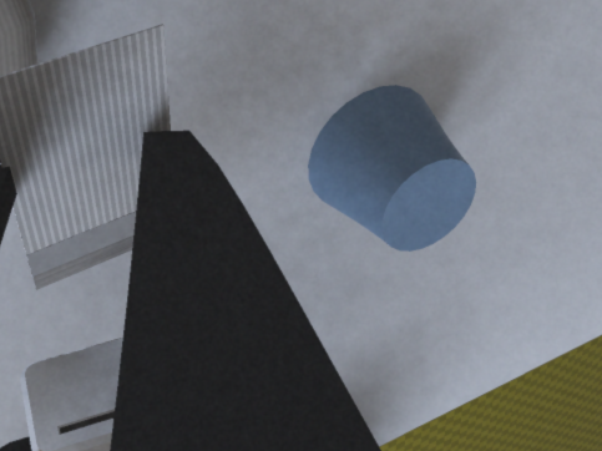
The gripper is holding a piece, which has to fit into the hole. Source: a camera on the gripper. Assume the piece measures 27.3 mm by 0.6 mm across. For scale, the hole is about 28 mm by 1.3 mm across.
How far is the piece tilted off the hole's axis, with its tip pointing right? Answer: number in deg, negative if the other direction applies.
-1
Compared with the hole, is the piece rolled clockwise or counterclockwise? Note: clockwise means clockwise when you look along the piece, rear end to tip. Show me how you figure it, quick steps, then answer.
Across its tip, its midline runs from (38, 287) to (174, 230)
Matched to the hole, that would run from (35, 277) to (179, 240)
So it's rolled about 10° counterclockwise
Answer: Counterclockwise
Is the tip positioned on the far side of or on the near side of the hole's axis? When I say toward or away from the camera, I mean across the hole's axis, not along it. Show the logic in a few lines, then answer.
Tip at (108, 258), hole at (132, 407)
Gap along the axis ≈ 28.9 mm
Pushed straight in, it lands at (126, 356)
Its miss has a component of 51.6 px to the far side
Scale that way ≈ 4.25 px/mm
Offset = 51.6 / 4.25 = 12.1 mm
Answer: Far side
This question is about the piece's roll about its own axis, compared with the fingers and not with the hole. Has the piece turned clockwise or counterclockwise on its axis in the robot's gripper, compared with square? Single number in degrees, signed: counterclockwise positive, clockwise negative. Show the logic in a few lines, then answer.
Across its tip, its midline runs from (38, 287) to (174, 230)
Square in the fingers, that would run from (34, 261) to (181, 255)
So it's rolled about 26° counterclockwise
Answer: 26
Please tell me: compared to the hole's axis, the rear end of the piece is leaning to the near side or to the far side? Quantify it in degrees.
Near side, 6°
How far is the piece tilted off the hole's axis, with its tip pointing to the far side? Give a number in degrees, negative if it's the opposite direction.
6
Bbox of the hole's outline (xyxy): [59, 383, 204, 433]
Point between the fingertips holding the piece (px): (85, 146)
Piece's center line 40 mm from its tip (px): (81, 93)
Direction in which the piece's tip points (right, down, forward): [-0.02, 0.70, 0.72]
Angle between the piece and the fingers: 72°
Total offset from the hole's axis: 12.2 mm
